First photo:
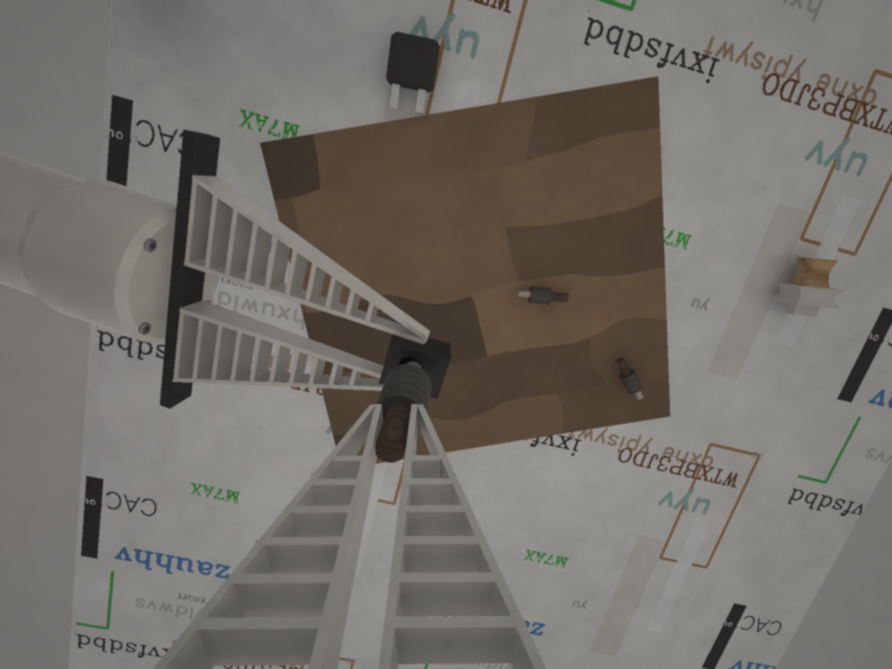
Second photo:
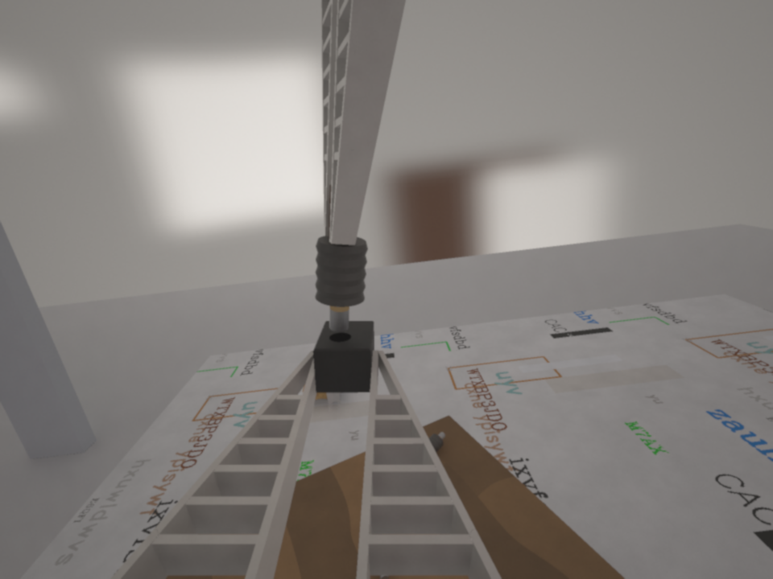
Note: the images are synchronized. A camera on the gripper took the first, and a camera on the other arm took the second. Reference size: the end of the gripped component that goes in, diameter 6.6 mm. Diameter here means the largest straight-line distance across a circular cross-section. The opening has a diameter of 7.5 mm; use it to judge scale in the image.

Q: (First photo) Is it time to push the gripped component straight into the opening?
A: No. Swing the gripped component's back end 3° right and 5° closer to the camera, pivoting on its leading end. Shift the gripped component 2.1 mm left. Then slide it straight in.
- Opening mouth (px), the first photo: [408, 366]
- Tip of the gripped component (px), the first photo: [413, 368]
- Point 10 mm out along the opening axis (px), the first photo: [405, 377]
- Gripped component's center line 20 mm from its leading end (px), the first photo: [404, 397]
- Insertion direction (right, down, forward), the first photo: [-0.01, -0.35, 0.94]
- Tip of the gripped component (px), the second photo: [338, 327]
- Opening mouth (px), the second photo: [340, 337]
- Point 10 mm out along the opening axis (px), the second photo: [338, 309]
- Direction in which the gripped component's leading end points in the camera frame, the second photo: [-0.08, 0.93, 0.36]
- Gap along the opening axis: 2.6 mm
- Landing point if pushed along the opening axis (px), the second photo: [339, 334]
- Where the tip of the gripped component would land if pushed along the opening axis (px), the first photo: [413, 366]

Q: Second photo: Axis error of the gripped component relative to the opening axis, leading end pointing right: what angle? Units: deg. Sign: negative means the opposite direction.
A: -4

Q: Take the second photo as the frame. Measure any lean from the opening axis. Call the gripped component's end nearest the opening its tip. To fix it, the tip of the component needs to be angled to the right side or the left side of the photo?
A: It needs to be angled to the right side.
